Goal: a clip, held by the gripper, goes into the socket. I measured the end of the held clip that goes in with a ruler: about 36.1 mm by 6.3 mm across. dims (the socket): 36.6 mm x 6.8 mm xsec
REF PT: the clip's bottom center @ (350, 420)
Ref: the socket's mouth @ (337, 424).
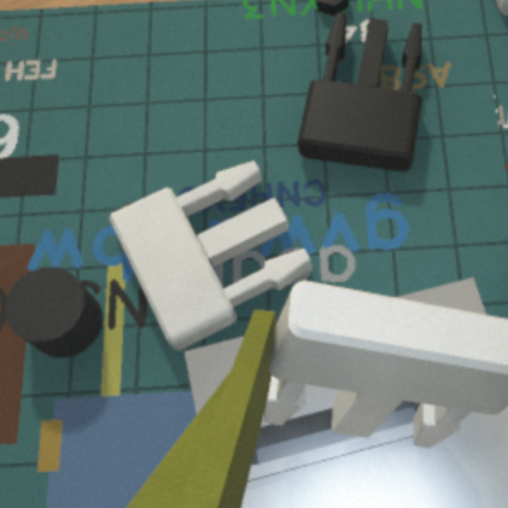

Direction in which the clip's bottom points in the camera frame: [-0.26, 0.50, 0.83]
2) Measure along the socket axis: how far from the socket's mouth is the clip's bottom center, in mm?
Can't tell exactly from nearly end-on: about 0 to 12 mm. A look from the side would settle it.
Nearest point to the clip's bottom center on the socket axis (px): (337, 419)
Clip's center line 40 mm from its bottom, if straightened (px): (349, 368)
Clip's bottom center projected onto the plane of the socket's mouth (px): (350, 424)
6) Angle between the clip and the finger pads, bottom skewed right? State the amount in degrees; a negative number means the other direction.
-12
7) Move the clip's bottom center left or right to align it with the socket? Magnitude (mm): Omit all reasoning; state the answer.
Left, 2.5 mm
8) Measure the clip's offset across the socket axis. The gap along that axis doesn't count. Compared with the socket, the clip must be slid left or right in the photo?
Left
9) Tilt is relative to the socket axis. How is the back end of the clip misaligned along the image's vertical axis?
Tilted up
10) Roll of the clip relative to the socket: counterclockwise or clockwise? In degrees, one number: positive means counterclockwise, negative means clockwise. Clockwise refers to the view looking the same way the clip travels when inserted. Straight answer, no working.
-20
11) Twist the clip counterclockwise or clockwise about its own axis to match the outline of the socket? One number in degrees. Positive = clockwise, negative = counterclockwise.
-20
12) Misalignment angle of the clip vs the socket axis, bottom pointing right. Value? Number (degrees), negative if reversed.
-16
